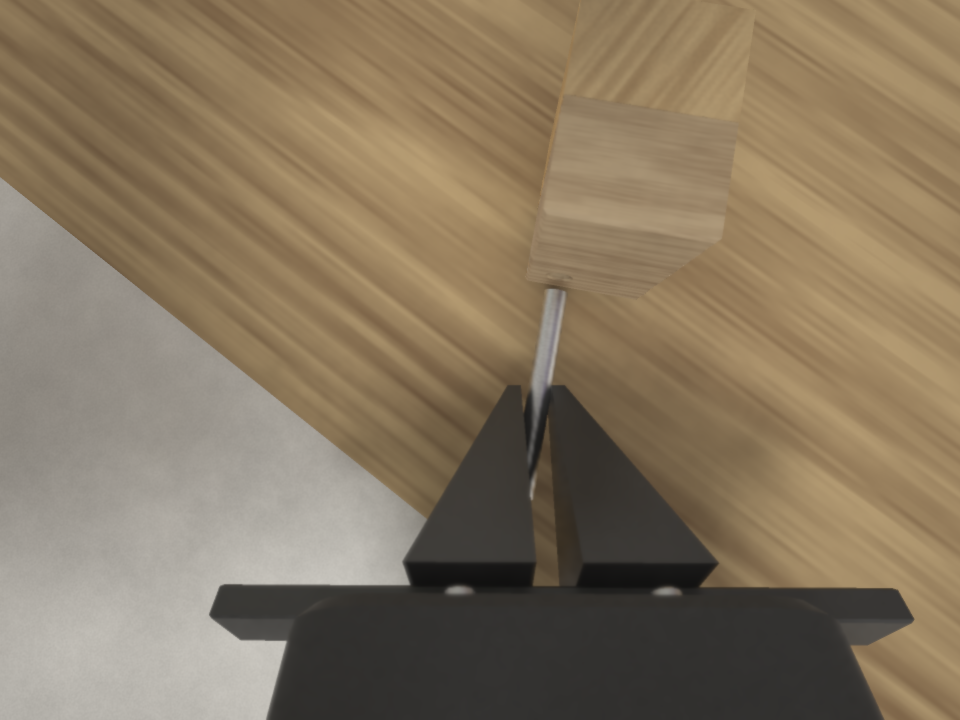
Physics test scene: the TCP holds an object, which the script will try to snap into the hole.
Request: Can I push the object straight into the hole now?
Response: Yes. It's lined up and straight, so slide it straight in.
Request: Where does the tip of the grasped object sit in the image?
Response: [556, 292]
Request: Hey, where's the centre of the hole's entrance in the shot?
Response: [559, 277]
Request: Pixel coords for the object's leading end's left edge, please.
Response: [544, 290]
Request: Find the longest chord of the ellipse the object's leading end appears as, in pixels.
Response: 24
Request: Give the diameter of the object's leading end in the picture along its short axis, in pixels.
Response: 6
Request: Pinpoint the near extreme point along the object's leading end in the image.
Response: [556, 289]
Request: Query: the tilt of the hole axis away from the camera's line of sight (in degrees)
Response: 74.3
